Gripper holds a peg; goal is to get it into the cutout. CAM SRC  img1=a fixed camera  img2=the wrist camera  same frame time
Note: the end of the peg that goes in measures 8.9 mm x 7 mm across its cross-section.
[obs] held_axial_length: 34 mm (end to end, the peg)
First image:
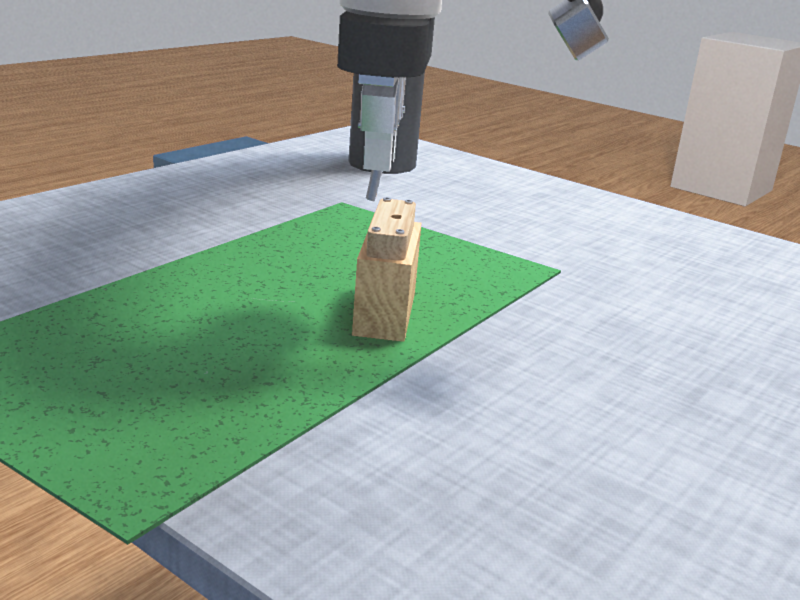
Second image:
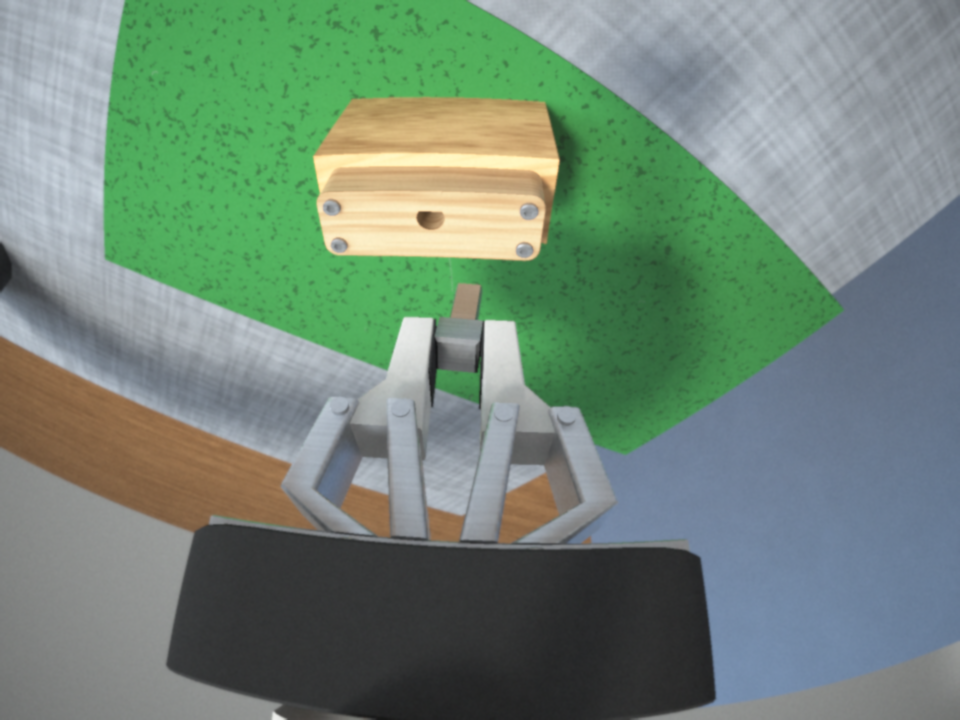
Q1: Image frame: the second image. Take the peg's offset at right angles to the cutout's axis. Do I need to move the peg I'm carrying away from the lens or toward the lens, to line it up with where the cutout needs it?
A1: I need to move it toward the lens.
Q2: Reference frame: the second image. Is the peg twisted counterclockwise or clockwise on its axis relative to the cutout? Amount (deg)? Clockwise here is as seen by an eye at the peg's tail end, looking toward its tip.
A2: 0.0 degrees
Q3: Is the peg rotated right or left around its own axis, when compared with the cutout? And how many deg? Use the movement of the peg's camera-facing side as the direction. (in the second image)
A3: 0.0 degrees
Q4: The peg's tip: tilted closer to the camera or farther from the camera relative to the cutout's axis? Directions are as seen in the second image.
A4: farther
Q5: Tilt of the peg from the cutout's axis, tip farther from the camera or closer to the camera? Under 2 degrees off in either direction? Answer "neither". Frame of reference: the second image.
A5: farther
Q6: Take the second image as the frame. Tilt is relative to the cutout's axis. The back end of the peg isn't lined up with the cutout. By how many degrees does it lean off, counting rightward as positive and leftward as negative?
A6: -4.8°
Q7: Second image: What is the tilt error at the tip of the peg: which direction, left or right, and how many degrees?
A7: Right, 4.8°
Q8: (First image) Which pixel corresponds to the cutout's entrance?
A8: (397, 216)
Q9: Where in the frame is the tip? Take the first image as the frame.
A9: (371, 199)
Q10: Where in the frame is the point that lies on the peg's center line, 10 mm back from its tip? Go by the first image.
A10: (374, 185)
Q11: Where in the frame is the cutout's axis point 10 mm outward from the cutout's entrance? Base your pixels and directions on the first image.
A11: (398, 203)
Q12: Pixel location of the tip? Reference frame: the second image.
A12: (469, 289)
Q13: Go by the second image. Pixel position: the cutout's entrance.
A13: (430, 218)
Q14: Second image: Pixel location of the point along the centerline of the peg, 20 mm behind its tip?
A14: (462, 326)
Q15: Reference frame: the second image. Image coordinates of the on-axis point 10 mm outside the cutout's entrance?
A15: (427, 235)
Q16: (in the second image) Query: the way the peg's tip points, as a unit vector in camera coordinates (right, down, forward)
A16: [0.09, -0.67, 0.73]
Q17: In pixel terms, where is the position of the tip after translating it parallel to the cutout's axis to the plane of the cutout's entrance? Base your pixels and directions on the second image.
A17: (471, 260)
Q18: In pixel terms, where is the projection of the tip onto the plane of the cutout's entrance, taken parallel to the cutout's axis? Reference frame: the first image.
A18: (370, 220)
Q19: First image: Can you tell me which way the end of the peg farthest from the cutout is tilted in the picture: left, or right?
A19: Right
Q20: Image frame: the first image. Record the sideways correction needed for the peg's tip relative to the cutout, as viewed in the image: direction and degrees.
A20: Right, 8.6°
